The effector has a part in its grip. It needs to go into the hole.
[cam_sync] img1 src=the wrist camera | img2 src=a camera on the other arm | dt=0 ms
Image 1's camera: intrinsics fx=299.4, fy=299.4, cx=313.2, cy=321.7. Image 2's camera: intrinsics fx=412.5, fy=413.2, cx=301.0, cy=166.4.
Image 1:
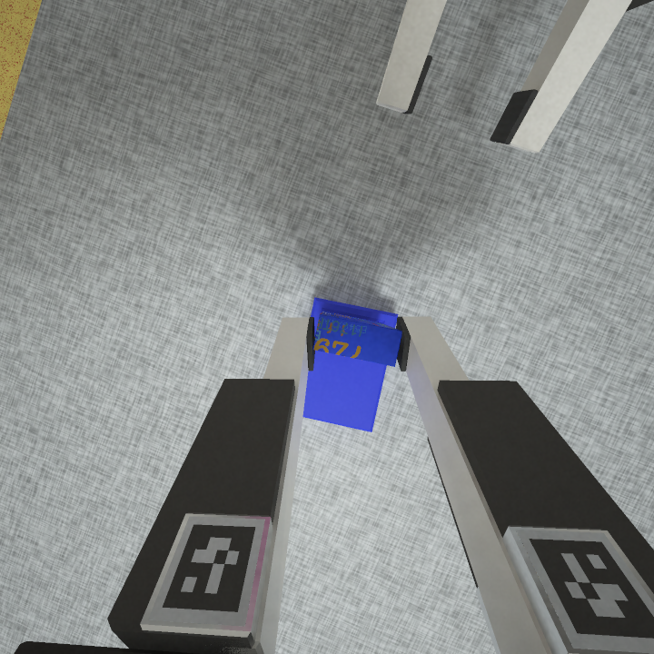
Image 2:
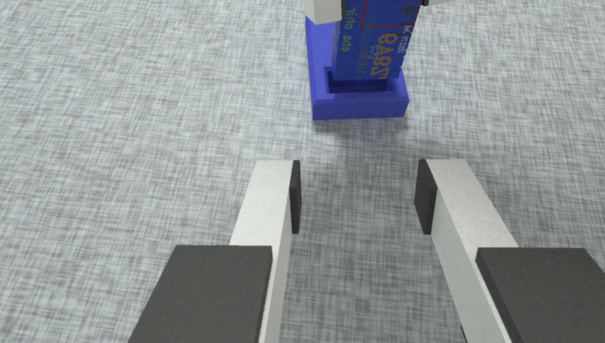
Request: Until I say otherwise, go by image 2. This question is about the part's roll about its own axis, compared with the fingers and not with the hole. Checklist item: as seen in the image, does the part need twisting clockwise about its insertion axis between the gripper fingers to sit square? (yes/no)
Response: No
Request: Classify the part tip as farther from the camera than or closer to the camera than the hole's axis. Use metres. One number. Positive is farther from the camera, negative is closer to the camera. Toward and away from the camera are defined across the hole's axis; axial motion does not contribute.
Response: -0.0005
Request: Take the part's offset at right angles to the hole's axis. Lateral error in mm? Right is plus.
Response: 1.2 mm
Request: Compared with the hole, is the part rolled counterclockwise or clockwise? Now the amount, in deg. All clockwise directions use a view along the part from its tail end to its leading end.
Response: 0°
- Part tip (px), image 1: (349, 329)
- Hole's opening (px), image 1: (350, 329)
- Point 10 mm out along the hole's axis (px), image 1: (351, 331)
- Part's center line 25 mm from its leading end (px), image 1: (352, 333)
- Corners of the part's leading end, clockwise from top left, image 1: (323, 311), (381, 322), (375, 347), (318, 335)
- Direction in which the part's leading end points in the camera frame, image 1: [0.06, -0.06, 1.00]
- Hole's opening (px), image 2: (360, 78)
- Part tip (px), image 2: (364, 69)
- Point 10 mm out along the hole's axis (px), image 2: (362, 66)
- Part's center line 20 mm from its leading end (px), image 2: (369, 42)
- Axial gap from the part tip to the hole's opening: 0.0088 m
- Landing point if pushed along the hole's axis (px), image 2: (361, 79)
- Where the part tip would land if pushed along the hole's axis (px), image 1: (348, 328)
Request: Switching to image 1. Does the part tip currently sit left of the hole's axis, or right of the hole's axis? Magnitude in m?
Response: 0.0008 m left
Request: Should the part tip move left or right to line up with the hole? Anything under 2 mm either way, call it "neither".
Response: neither
